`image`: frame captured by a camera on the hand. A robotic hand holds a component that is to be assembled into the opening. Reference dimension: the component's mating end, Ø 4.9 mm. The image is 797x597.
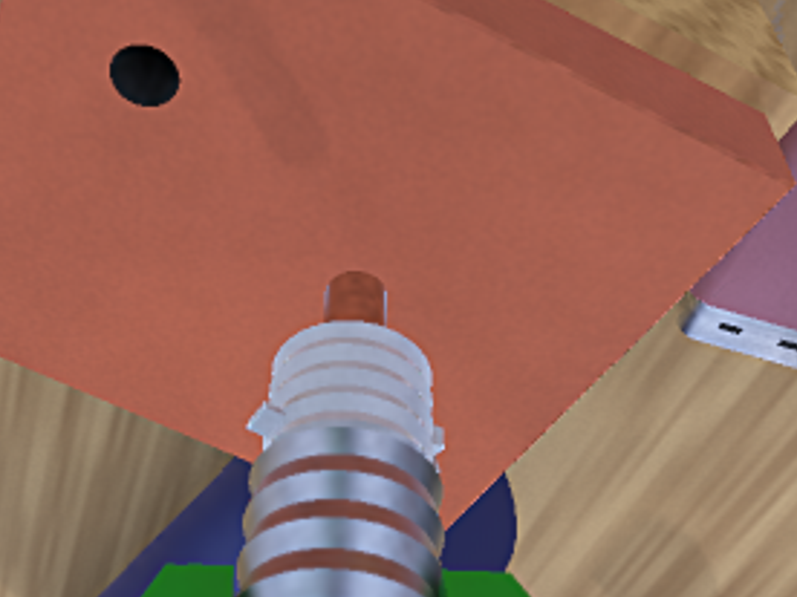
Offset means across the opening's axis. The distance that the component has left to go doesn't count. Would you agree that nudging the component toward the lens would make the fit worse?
No
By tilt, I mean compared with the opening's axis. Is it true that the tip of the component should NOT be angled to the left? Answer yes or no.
yes
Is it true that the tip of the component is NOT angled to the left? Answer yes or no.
no
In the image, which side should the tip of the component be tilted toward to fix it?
Right
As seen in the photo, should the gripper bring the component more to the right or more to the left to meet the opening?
It should bring it more to the left.
